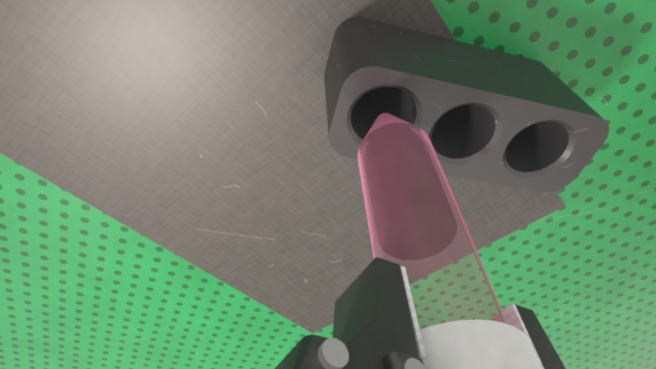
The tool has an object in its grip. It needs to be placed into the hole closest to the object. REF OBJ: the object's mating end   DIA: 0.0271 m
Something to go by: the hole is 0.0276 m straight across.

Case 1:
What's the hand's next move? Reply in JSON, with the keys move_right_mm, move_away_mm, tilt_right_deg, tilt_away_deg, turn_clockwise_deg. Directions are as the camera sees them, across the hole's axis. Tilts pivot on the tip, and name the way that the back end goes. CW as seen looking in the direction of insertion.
{"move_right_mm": 0.0, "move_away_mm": 0.2, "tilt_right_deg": 0, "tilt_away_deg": 0, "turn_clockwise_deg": 0}
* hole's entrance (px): (384, 119)
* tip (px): (384, 120)
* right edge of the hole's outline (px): (417, 109)
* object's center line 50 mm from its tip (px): (407, 201)
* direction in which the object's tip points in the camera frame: [-0.04, -0.64, 0.77]
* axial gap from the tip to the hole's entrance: 1.2 mm
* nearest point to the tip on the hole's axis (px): (384, 120)
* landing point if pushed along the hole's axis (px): (384, 118)
